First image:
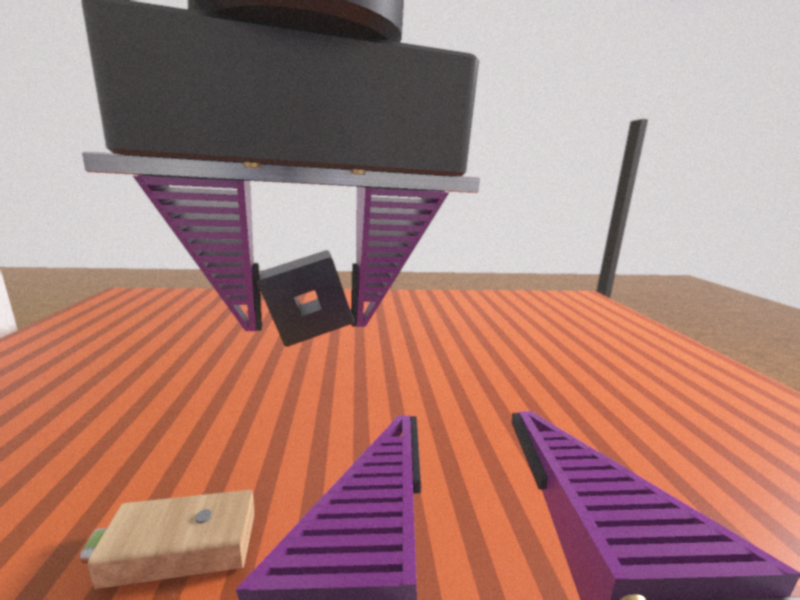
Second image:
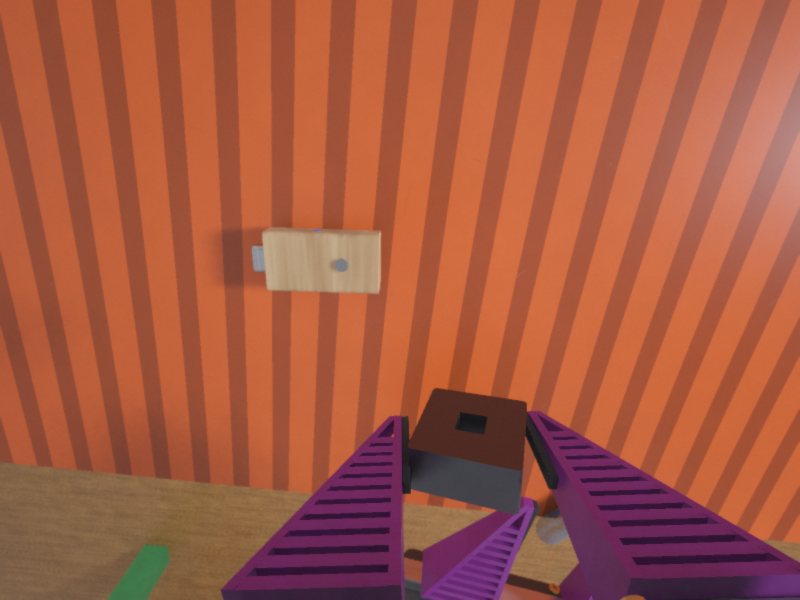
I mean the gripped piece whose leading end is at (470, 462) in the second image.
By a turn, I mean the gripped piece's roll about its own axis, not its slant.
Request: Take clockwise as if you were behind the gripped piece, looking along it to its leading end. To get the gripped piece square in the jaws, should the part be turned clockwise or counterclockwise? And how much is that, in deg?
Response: counterclockwise, 19 degrees

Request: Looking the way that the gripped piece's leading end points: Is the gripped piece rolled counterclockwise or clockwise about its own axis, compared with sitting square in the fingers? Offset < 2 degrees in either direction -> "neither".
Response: clockwise

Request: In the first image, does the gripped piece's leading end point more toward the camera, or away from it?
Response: toward
